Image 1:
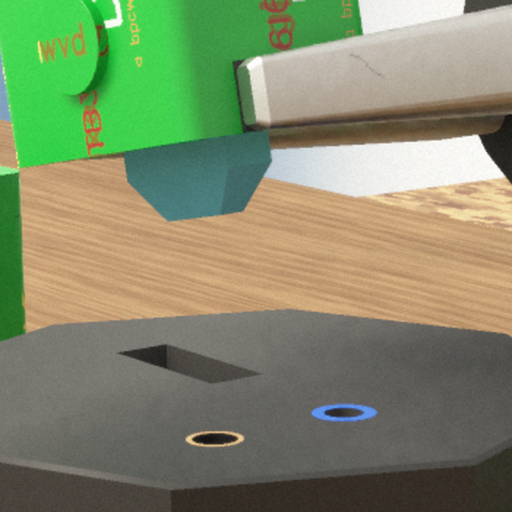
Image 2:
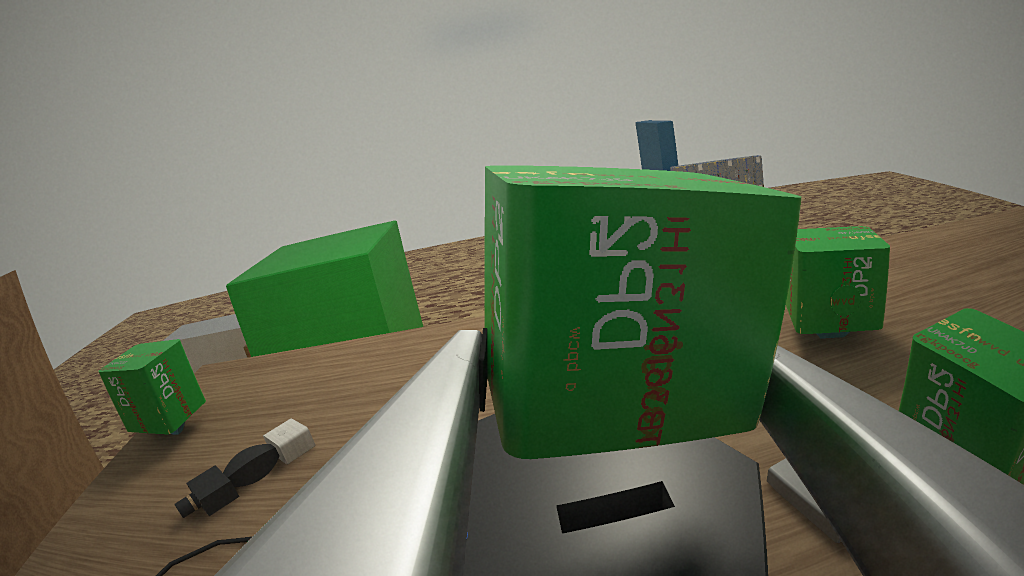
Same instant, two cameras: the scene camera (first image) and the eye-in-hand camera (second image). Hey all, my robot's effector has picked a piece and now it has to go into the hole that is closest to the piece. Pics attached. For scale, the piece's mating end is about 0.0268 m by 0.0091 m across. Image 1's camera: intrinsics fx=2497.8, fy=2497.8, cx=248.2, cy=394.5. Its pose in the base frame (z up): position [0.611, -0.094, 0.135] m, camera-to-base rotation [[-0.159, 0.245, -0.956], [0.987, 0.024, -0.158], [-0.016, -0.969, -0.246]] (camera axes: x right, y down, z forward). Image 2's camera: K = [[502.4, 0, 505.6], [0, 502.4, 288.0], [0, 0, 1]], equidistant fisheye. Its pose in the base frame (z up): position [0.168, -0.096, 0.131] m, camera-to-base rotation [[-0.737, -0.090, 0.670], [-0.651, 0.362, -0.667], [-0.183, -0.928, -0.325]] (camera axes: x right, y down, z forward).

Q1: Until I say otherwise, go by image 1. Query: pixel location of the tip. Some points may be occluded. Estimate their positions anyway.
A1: [205, 216]

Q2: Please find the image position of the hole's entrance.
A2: [188, 363]

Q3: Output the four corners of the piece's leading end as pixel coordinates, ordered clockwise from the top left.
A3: [167, 221], [190, 218], [243, 211], [220, 215]

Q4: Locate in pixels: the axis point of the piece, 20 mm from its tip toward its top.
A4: [186, 93]

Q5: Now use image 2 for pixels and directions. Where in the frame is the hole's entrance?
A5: [614, 507]

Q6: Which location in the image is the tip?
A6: [606, 440]

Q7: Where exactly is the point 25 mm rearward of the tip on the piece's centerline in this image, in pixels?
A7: [619, 332]

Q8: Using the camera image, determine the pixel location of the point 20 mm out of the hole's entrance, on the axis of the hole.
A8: [609, 445]

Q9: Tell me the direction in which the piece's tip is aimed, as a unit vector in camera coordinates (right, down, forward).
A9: [-0.02, 0.95, 0.30]

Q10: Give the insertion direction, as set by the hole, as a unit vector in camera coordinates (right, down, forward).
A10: [0.18, 0.93, 0.33]

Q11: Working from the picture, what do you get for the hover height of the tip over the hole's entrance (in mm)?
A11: 24.1

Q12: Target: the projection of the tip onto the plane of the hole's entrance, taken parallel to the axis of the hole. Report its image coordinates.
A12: [614, 517]

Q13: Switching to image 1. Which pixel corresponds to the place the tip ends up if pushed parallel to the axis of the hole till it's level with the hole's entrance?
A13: [208, 361]

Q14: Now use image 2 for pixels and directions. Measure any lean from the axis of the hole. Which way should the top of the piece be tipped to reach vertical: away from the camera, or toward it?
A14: toward

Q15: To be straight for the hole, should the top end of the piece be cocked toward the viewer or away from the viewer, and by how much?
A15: Toward the viewer, 3°

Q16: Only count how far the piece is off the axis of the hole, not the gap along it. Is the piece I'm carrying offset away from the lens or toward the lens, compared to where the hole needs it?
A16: It's offset toward the lens.

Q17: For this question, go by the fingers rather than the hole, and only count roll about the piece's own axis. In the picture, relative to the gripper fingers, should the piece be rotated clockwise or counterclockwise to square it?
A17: It should be rotated clockwise.

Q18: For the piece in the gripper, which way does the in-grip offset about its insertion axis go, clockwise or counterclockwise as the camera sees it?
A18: counterclockwise

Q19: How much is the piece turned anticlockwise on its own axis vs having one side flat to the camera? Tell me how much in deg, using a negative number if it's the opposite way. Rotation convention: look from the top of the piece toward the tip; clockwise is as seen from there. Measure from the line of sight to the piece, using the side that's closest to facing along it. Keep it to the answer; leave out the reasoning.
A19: +22

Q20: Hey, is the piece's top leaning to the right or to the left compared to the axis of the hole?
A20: right

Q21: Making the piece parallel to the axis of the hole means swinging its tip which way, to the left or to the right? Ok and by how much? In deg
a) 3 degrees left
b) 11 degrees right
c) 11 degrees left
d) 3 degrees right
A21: b

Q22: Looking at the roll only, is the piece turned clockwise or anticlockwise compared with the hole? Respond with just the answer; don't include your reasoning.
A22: anticlockwise

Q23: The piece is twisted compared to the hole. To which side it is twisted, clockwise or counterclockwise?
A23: Counterclockwise

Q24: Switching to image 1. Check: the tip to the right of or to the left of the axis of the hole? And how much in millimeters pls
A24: 3.2 mm right

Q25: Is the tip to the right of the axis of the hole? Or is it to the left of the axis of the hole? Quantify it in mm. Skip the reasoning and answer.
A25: 3.2 mm right
